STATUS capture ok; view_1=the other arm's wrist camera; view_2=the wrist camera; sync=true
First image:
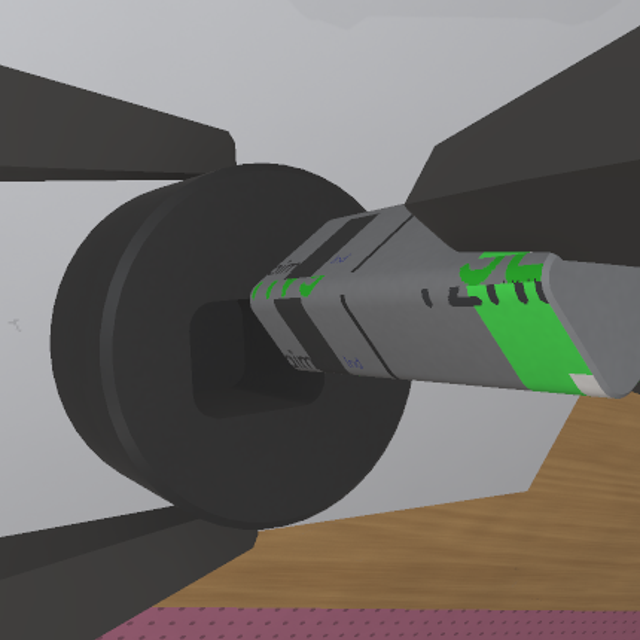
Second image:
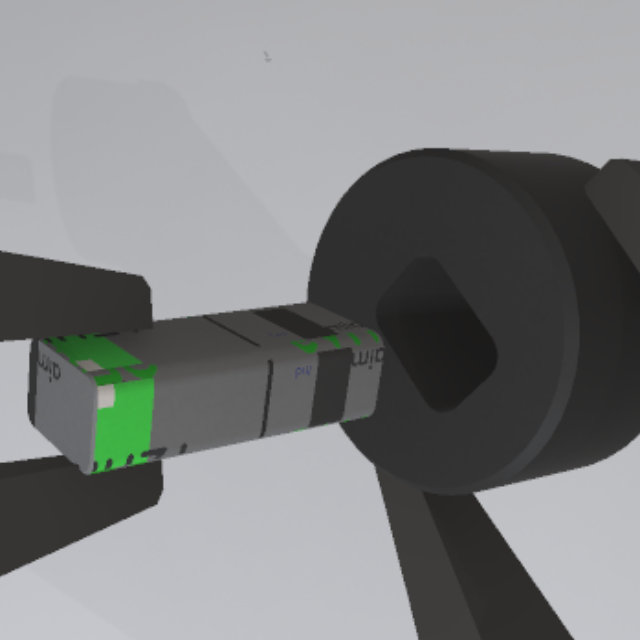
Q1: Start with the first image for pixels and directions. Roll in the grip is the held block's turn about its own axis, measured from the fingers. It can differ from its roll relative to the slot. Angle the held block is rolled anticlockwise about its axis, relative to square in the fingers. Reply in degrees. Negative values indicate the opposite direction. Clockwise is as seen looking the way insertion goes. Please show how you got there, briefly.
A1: Across its leading end, its midline runs from (291, 252) to (345, 332)
Square in the fingers, that would run from (281, 265) to (354, 320)
So it's rolled about 19° clockwise
Final answer: -19
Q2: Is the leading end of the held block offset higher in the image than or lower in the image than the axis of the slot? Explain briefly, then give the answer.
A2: Leading end at (318, 293), slot at (259, 354)
Gap along the axis ≈ 9.9 mm
Pushed straight in, it lands at (274, 293)
Its miss has a component of 62.5 px toward the top of the picture
Scale that way ≈ 8.0 px/mm
Offset = 62.5 / 8.0 = 7.8 mm
Final answer: higher
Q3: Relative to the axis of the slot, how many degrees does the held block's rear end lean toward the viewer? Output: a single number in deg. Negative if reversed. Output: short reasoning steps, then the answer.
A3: If it were straight, the held block would be seen about 34° from end-on
It's seen about 33° from end-on
Its rear end leans 34 - 33 = 1° toward the viewer, so its leading end points away from the viewer
Final answer: +1
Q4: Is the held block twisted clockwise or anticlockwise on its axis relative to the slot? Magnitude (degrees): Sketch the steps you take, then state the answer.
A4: Across its leading end, its midline runs from (291, 252) to (345, 332)
Matched to the slot, that would run from (314, 243) to (322, 343)
So it's rolled about 34° anticlockwise
Final answer: 34 deg anticlockwise
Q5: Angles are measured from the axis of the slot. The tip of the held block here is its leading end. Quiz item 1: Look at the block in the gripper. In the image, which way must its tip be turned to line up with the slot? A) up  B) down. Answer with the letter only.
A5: A
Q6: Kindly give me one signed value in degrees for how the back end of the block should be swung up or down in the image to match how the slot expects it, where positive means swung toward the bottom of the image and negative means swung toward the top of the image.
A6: +2°
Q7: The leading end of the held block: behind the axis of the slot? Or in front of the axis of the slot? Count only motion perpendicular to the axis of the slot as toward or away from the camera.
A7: behind
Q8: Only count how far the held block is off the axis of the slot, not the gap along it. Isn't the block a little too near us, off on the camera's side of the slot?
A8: No
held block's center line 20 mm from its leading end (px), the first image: (435, 284)
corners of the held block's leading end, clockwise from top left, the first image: (241, 296), (337, 212), (388, 290), (298, 378)
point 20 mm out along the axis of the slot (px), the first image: (356, 368)
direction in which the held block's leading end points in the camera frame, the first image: [-0.44, 0.09, 0.90]
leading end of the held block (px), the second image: (337, 357)
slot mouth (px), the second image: (432, 333)
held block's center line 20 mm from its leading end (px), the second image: (214, 377)
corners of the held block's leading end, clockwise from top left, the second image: (303, 298), (388, 336), (374, 421), (293, 376)
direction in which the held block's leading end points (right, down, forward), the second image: [0.85, -0.09, 0.52]
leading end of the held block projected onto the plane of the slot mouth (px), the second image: (391, 351)
